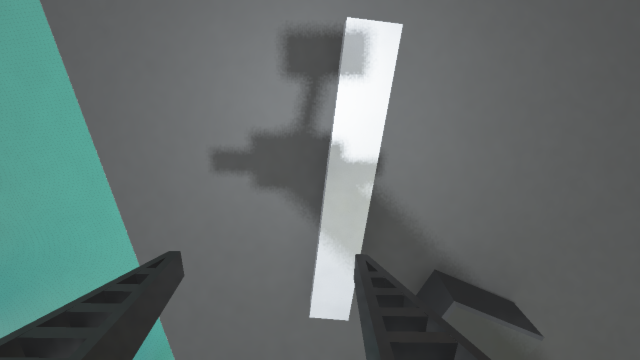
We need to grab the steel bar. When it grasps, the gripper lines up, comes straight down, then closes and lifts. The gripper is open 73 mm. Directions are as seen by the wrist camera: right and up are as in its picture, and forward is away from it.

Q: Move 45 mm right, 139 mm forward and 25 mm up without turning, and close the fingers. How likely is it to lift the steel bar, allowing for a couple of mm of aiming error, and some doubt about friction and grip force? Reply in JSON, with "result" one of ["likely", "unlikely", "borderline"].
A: {"result": "borderline"}

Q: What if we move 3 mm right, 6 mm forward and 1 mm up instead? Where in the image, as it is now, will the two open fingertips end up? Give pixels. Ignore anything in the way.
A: (196, 256) and (359, 259)

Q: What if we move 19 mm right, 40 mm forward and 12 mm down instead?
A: (251, 263) and (379, 265)
